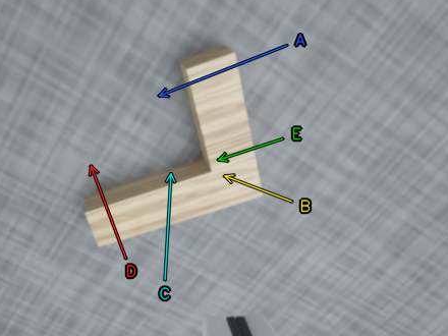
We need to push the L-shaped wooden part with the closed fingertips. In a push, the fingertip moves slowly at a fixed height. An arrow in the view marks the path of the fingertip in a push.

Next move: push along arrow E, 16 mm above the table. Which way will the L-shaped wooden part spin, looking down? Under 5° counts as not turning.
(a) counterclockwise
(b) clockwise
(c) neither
c
